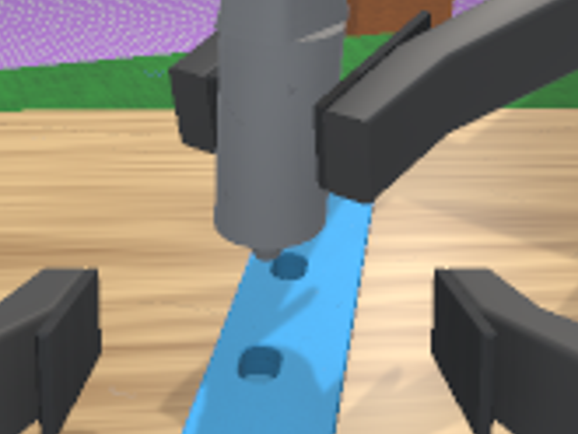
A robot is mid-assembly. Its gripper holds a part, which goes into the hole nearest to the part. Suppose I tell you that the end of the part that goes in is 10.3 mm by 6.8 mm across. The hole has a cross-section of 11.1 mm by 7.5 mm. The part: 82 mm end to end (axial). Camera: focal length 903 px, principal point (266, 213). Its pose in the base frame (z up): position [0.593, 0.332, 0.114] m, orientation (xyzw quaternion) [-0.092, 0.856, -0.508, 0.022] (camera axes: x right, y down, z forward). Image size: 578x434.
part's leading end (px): (268, 254)
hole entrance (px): (259, 363)
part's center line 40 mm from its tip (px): (283, 31)
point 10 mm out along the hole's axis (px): (262, 318)
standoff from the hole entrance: 0.0227 m
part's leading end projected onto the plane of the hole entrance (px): (261, 358)

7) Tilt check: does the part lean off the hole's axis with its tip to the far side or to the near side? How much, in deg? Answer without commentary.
0 degrees

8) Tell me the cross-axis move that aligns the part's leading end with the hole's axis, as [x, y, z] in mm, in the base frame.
[0.0, 1.5, 0.0]

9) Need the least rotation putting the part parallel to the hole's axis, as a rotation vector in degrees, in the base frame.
[0, 0, 0]

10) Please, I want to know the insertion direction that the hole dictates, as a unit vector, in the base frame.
[0.00, 0.00, -1.00]

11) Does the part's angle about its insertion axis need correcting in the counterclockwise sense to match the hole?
Yes.

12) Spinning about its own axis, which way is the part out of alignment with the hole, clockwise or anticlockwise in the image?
It's out clockwise.

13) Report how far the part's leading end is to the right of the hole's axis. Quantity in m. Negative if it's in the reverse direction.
+0.0003
